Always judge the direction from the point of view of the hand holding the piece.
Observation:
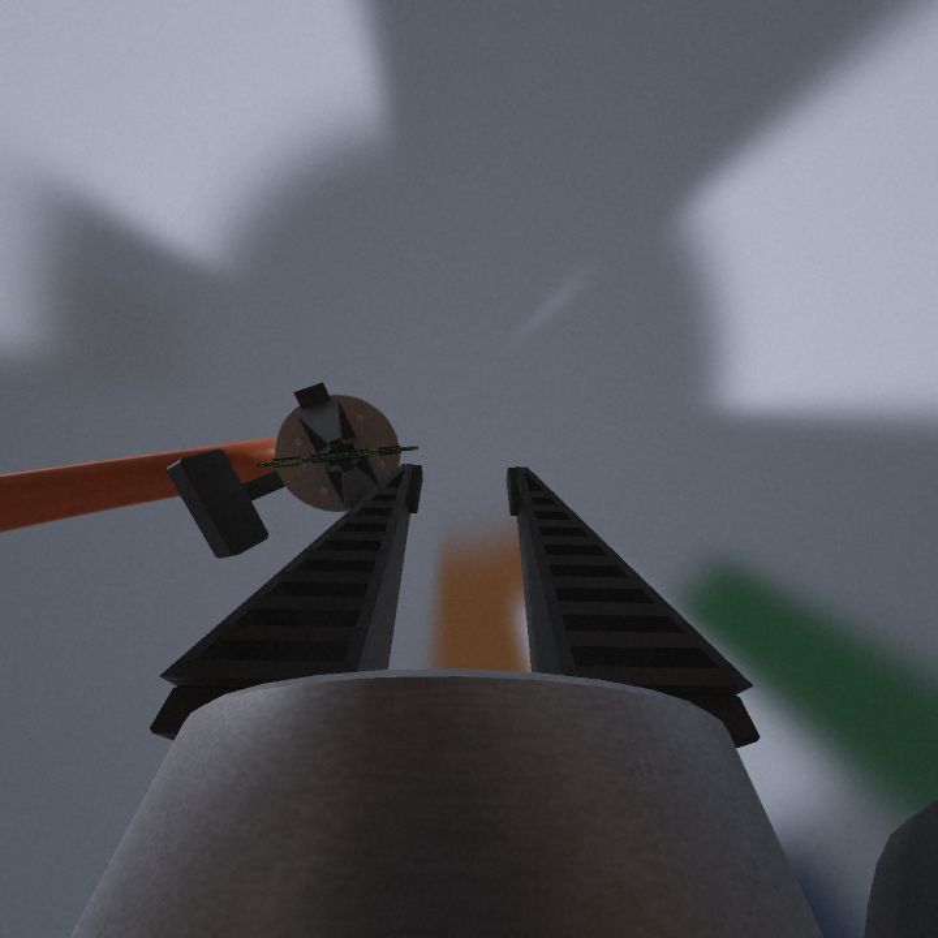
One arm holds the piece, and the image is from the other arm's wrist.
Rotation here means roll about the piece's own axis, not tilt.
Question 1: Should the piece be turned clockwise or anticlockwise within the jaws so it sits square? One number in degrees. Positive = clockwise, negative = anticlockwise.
17

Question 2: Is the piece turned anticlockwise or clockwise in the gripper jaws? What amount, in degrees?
17 deg anticlockwise

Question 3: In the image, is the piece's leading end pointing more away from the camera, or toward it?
toward
